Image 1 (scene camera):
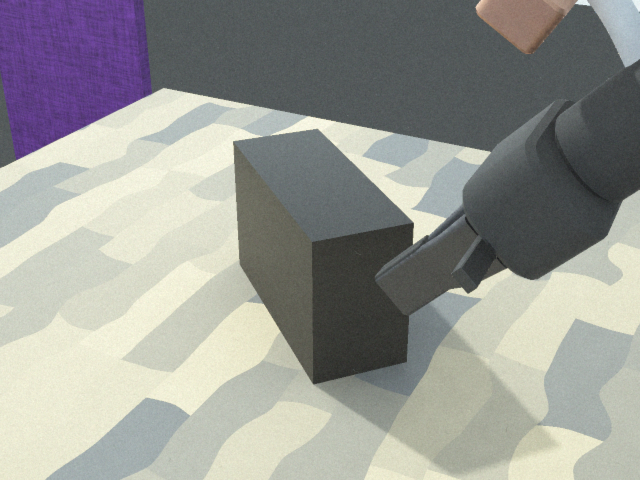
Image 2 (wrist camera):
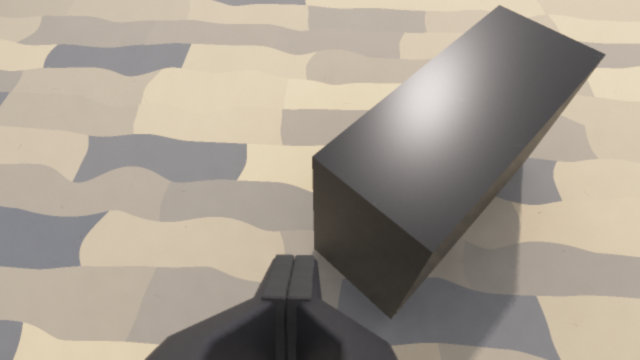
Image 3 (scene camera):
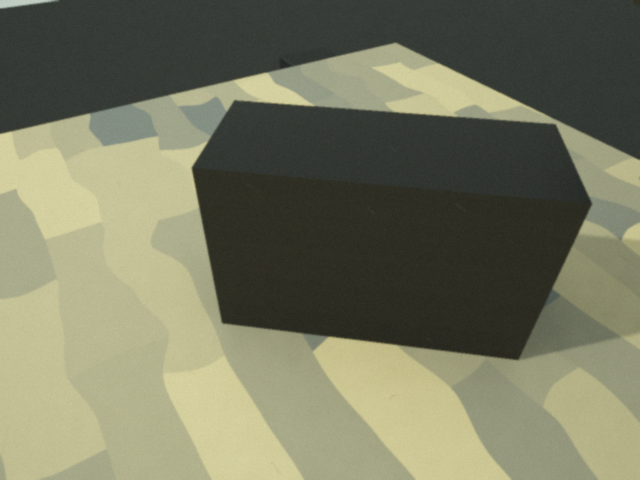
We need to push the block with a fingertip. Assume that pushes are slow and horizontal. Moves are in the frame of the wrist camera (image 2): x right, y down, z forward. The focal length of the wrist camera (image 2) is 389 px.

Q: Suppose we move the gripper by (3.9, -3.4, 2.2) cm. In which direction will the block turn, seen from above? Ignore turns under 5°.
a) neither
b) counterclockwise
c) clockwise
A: a
